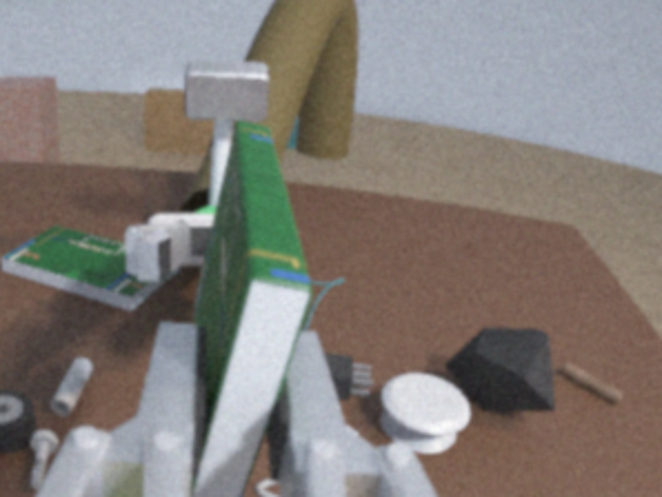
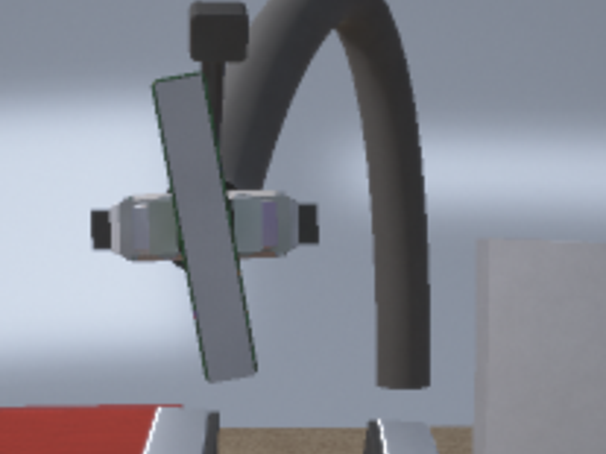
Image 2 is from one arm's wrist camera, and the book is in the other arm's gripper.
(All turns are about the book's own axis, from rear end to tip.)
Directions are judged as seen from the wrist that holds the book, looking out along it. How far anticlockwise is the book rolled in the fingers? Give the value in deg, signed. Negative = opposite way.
-8
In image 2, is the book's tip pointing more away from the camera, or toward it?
toward
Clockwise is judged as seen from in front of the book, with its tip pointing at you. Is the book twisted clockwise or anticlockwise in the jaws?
anticlockwise
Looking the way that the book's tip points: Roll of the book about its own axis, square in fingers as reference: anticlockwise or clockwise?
clockwise
